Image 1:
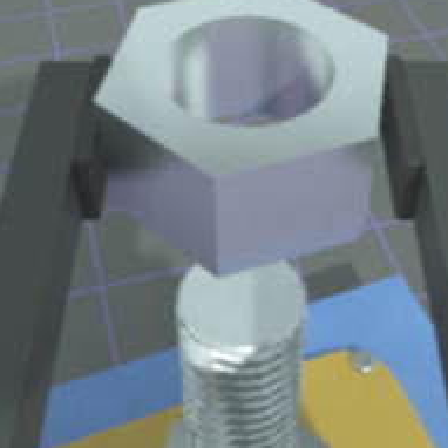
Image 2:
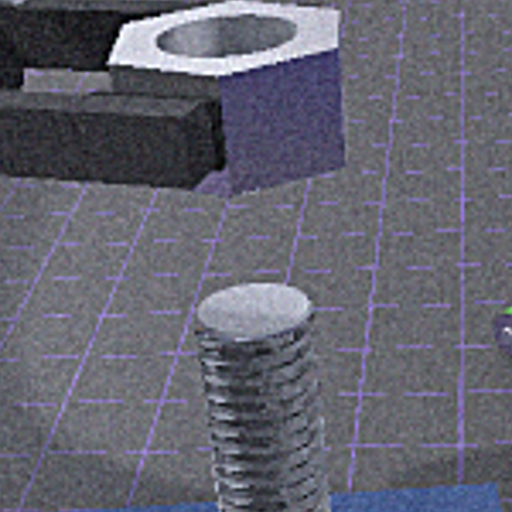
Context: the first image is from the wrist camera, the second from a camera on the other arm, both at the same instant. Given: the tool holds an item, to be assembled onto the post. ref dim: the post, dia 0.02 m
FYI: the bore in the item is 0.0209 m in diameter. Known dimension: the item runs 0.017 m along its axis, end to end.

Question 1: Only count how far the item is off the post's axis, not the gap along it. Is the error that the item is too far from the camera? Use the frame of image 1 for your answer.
Yes
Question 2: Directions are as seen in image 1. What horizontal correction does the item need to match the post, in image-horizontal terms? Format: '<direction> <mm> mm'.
left 1 mm
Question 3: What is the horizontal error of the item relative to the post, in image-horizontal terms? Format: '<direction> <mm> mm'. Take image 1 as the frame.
right 1 mm
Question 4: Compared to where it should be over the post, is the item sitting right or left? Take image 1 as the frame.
right
